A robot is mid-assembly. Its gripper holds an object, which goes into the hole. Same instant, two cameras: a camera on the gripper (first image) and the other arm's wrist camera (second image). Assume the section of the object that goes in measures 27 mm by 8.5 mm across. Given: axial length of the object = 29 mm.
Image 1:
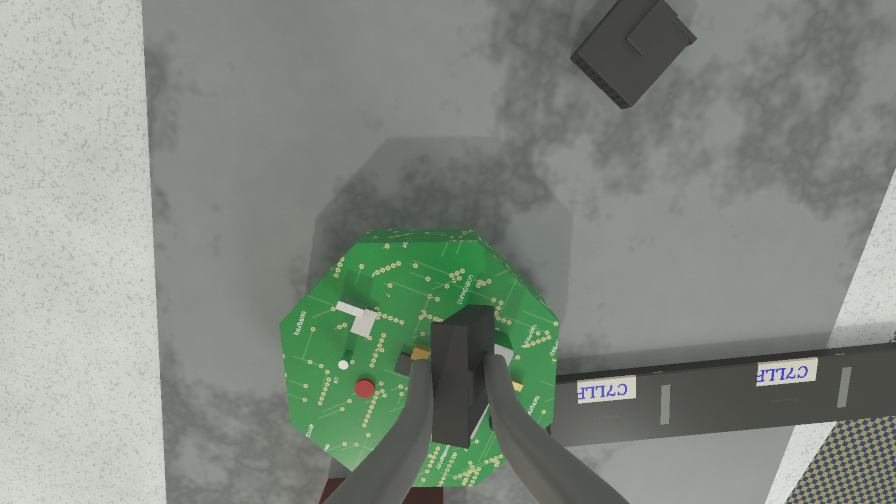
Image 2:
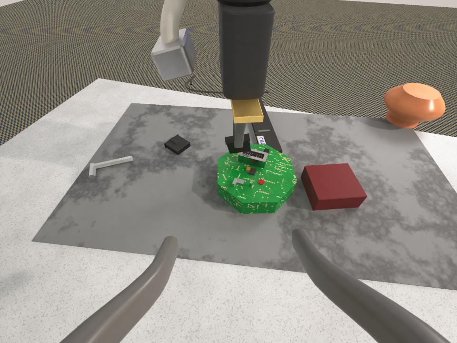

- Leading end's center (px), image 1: [480, 348]
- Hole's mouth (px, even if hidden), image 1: [470, 389]
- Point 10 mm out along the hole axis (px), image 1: [472, 408]
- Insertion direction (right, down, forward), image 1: [-0.01, -0.23, 0.97]
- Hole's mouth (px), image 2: [253, 153]
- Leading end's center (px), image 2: [240, 149]
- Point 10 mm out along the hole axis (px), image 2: [254, 148]
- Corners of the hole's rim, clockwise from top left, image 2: [244, 148], [264, 154], [262, 158], [242, 153]
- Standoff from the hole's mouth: 5 mm
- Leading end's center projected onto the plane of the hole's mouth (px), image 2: [239, 152]
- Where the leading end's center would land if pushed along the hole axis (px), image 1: [479, 340]
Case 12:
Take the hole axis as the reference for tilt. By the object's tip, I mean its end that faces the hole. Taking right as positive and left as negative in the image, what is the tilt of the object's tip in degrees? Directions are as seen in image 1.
18°
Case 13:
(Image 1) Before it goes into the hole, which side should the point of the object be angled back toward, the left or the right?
It should be angled back toward the left.
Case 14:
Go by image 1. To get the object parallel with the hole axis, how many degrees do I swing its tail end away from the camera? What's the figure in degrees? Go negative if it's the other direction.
13
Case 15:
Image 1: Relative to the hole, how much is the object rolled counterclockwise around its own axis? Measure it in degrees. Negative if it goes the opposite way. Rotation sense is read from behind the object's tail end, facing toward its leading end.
24
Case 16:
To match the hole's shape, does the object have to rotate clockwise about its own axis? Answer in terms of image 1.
Yes
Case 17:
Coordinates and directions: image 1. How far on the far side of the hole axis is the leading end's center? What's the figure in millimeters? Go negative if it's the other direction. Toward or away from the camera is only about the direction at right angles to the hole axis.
-17
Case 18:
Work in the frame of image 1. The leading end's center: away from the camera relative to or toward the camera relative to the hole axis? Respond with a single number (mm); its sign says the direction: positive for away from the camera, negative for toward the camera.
-17
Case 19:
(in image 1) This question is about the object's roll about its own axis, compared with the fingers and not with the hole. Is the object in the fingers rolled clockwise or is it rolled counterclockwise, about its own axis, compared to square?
Clockwise
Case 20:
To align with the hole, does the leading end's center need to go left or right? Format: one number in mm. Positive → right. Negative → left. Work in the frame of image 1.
-5
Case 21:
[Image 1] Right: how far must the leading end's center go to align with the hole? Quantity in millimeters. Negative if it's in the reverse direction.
-5
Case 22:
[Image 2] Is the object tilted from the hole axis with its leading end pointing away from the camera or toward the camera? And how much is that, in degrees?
Away, 21 degrees
